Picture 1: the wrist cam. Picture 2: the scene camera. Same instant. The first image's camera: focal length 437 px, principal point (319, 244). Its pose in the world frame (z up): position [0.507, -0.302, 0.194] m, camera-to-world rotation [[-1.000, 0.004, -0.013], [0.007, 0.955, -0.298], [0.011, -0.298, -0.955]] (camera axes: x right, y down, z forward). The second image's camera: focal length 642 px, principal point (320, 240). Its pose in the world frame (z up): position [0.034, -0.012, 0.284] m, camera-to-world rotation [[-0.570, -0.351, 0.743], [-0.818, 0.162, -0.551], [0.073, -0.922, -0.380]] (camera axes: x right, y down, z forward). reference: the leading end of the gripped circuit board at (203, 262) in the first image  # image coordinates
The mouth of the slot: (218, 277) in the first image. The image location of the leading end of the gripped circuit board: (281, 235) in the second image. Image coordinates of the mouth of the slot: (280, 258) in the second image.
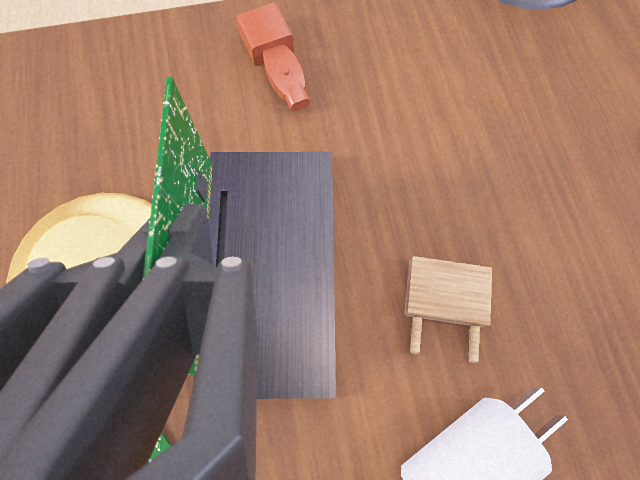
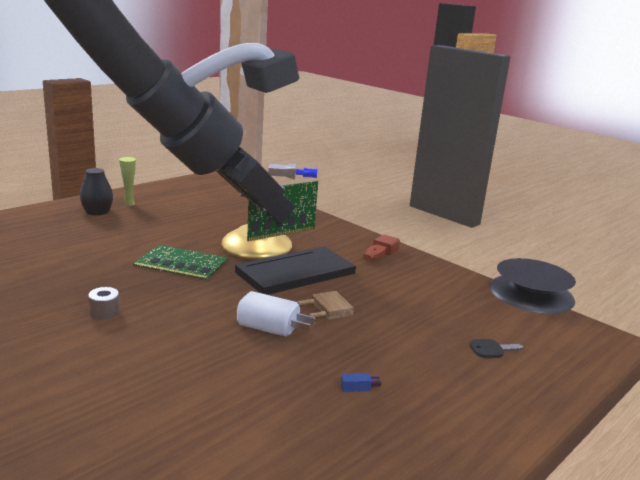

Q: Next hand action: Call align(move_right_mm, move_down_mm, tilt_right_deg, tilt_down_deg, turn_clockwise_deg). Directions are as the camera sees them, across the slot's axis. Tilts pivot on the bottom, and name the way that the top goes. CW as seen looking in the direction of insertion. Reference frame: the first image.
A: align(0.0, -0.1, 0, 0, 0)
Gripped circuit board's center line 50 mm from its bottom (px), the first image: (159, 212)
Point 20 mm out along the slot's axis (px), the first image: (207, 266)
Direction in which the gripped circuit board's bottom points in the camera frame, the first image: [-0.02, 0.30, 0.95]
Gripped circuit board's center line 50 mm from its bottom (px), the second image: (284, 188)
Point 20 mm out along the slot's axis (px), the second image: (281, 240)
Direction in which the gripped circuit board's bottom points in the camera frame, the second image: [-0.08, 0.92, 0.38]
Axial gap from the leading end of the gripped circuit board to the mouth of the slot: 26.4 mm
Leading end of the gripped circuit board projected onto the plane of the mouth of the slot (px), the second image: (280, 258)
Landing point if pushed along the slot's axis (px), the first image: (218, 278)
